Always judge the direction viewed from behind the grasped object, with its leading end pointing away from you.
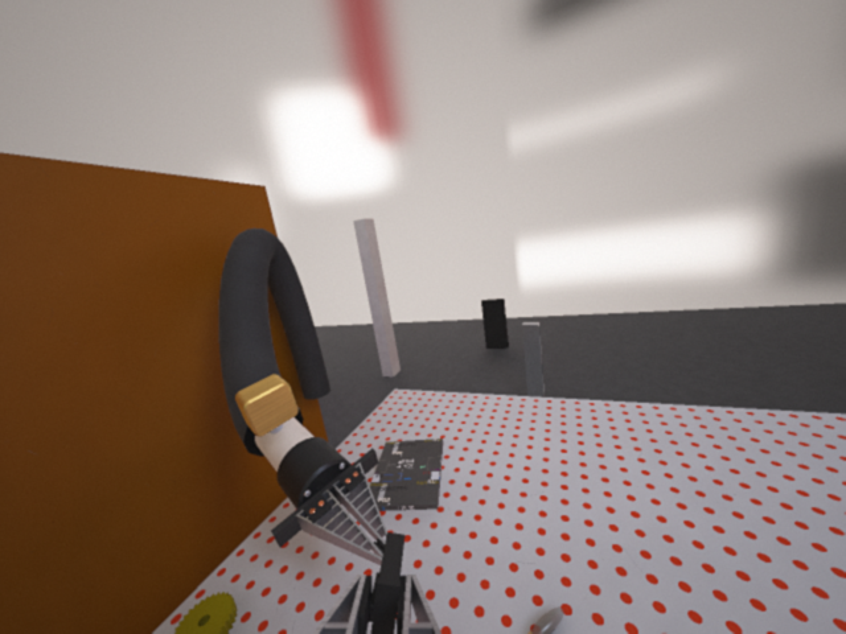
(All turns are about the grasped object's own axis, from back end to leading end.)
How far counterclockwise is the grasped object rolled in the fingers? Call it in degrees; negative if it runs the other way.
-7
